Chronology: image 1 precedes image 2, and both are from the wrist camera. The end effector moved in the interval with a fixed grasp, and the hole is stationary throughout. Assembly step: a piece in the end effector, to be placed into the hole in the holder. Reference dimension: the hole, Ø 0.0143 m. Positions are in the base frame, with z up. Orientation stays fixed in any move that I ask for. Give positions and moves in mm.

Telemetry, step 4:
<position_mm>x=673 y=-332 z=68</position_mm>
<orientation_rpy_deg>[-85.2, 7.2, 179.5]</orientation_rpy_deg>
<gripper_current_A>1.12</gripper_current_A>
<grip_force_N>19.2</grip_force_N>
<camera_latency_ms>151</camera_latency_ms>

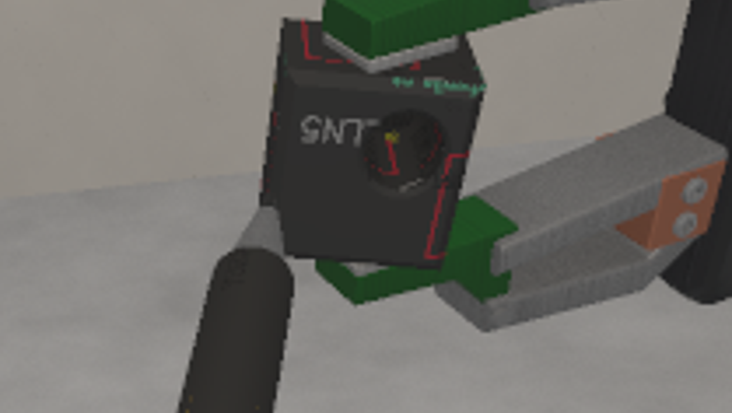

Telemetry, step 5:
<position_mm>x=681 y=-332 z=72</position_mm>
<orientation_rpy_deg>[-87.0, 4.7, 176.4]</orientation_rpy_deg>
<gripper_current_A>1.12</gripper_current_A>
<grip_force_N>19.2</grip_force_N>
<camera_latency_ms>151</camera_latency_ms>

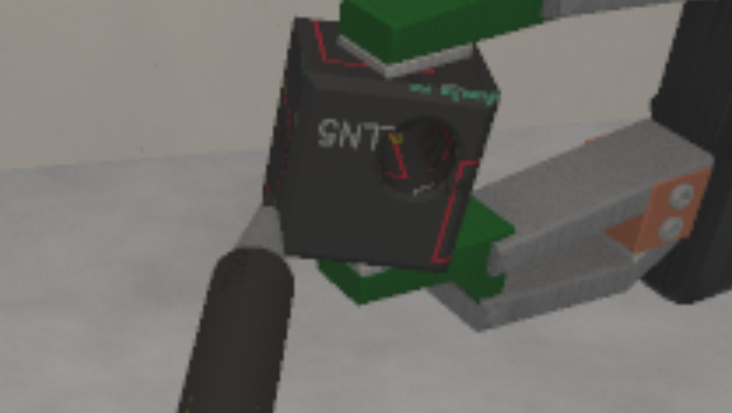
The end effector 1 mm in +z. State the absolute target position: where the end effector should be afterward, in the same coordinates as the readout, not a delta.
x=681 y=-332 z=73
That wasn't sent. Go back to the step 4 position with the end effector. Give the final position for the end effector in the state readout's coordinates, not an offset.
x=673 y=-332 z=68
